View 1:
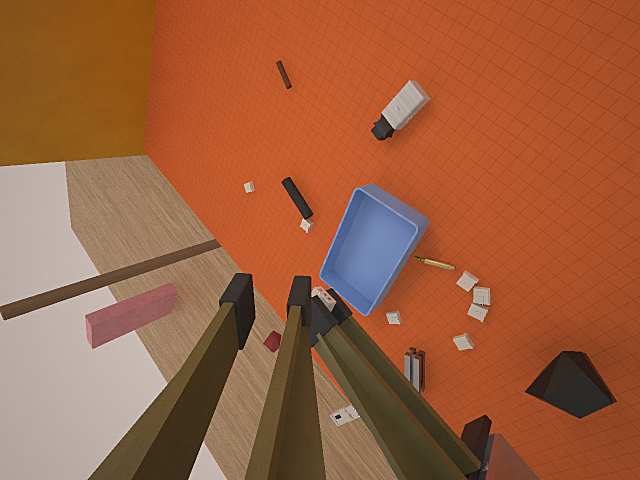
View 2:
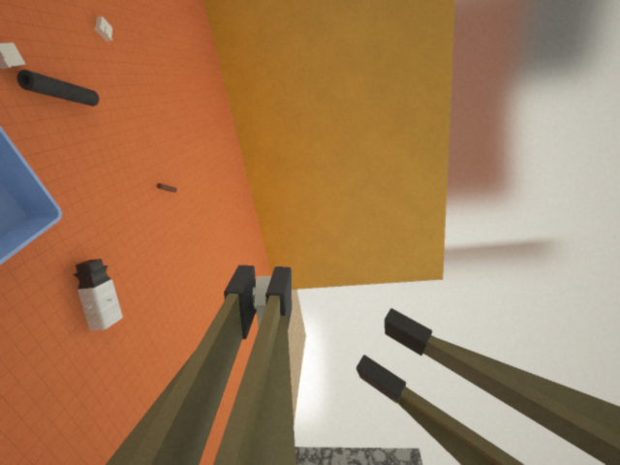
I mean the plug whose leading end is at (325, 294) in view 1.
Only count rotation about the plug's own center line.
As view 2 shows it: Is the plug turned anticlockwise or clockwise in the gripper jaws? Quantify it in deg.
Anticlockwise, 8.4°
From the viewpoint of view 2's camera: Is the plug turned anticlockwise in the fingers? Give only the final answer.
Yes
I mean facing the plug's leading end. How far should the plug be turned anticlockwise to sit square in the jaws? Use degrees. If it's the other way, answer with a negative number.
8.4
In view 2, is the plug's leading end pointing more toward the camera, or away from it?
Away
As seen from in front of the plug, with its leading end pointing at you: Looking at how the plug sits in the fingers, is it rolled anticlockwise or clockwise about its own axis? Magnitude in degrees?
Clockwise, 8.4°
